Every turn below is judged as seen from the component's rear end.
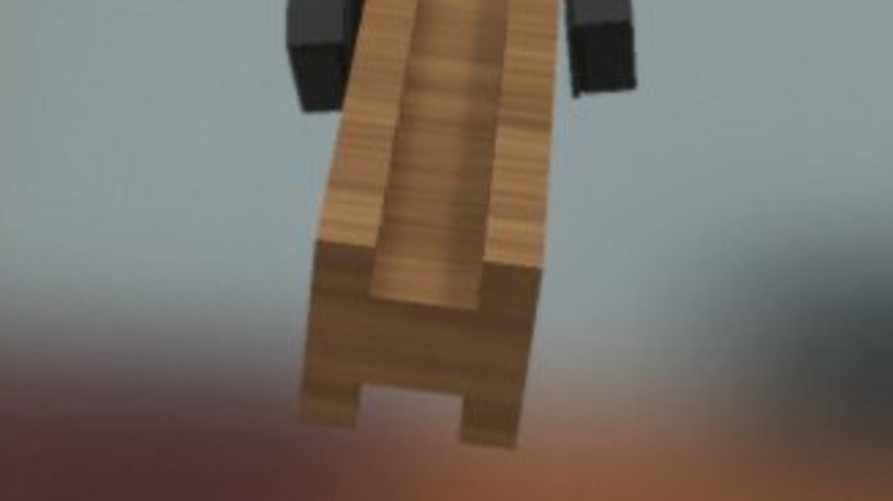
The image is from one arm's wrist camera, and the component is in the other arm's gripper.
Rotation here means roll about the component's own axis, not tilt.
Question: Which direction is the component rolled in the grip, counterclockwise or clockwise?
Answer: Counterclockwise
